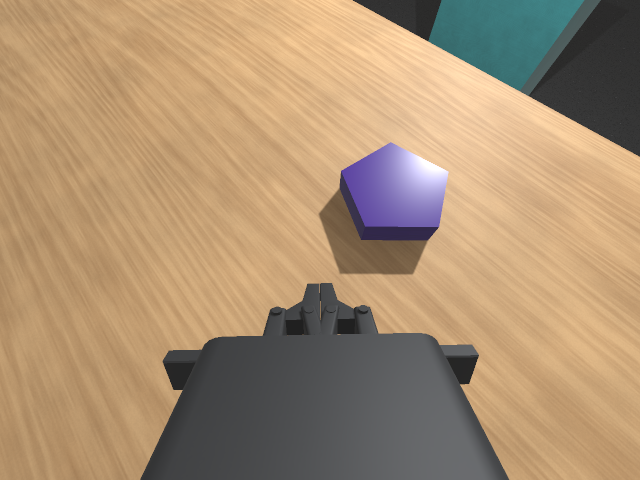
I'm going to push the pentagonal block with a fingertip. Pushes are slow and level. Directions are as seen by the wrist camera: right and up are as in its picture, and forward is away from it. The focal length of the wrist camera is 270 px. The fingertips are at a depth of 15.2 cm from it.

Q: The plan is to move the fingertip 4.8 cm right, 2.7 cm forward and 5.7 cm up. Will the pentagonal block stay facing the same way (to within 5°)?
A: Yes

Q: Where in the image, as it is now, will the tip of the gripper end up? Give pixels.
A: (393, 195)

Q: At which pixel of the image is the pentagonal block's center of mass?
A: (393, 193)
